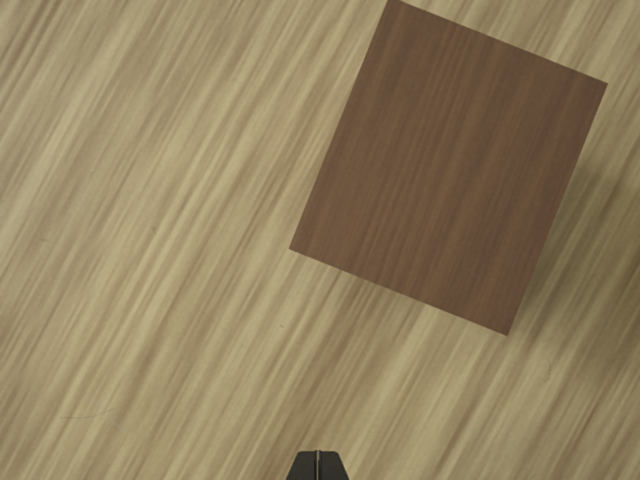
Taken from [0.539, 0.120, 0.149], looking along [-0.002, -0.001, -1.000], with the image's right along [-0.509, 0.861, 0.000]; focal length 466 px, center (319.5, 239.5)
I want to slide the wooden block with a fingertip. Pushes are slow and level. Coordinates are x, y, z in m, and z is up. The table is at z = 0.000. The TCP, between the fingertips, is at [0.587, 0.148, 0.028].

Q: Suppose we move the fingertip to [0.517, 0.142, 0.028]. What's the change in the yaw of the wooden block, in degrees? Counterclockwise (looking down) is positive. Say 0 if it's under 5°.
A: 16
